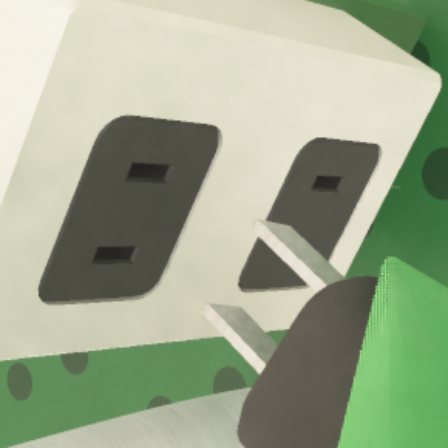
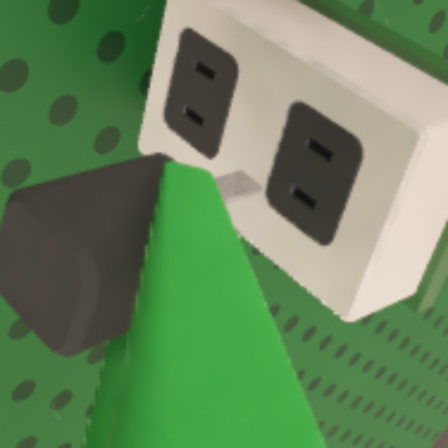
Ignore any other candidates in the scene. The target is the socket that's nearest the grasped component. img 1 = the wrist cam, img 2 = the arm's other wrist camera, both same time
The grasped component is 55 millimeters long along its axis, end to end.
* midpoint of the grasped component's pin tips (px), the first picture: (244, 267)
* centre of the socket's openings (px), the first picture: (132, 214)
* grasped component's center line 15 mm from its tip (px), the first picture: (317, 340)
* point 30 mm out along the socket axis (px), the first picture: (284, 344)
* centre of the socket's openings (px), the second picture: (310, 174)
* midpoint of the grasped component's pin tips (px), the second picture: (241, 204)
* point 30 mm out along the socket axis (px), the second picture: (211, 202)
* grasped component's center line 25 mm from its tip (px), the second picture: (158, 233)
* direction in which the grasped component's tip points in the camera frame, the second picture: [0.70, -0.24, 0.67]
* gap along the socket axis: 19.0 mm
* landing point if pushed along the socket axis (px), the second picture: (302, 186)
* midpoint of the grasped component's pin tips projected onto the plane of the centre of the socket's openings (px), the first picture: (149, 188)

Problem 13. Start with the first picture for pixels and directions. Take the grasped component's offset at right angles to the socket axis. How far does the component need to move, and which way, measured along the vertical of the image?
4.1 mm toward the bottom

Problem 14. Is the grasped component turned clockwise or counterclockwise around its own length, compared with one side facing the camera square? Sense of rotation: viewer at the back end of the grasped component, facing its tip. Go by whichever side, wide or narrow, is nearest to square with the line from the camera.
counterclockwise

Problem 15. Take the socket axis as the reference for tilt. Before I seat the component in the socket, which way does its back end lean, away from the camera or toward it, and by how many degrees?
Toward the camera, by 3 degrees.

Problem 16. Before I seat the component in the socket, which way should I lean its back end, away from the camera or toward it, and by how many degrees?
Away from the camera, by 3 degrees.

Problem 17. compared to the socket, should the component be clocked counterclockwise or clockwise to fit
counterclockwise

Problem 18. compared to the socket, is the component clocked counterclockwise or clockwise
clockwise

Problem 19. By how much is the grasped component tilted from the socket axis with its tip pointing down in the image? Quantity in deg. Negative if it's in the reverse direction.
-4

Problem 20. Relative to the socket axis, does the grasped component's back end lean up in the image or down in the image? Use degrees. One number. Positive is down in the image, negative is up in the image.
4
